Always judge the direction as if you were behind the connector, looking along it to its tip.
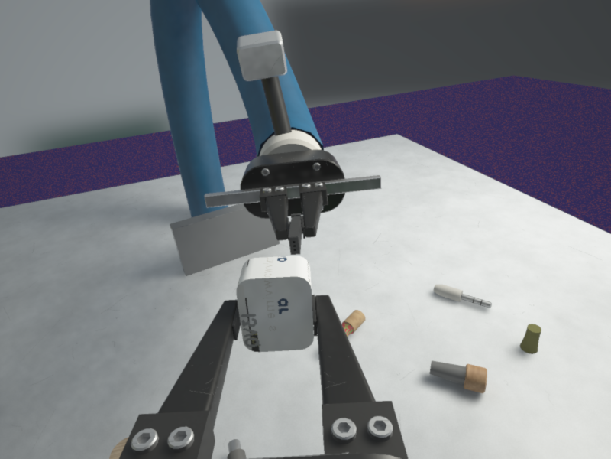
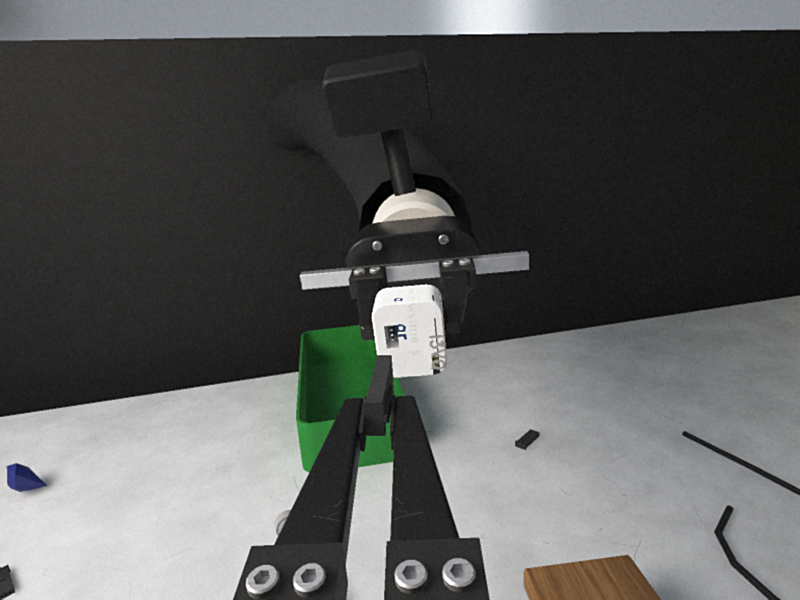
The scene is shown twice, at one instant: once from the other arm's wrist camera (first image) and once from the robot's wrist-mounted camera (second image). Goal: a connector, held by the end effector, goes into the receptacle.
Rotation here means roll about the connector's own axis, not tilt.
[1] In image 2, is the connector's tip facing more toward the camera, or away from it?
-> Away
